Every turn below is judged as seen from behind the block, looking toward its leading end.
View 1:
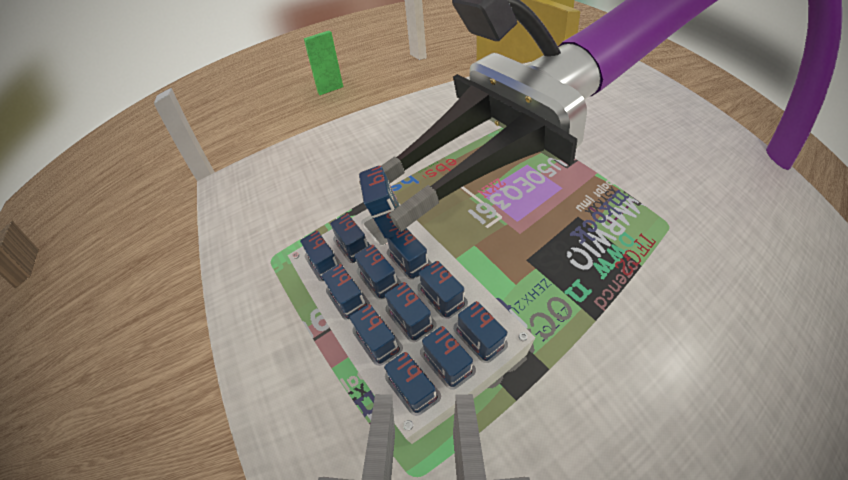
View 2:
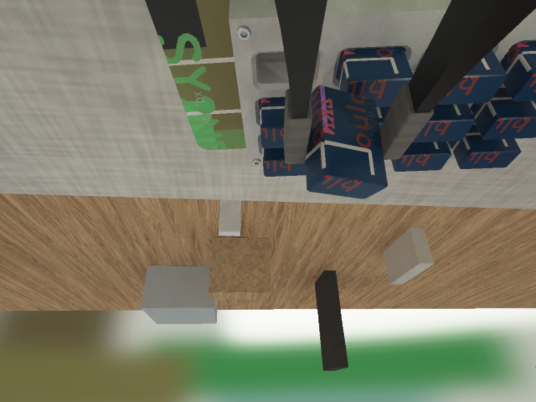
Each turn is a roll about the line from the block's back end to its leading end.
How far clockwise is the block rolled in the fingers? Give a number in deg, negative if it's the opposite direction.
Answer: 23
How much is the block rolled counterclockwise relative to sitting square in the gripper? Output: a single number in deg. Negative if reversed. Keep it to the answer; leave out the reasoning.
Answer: -23
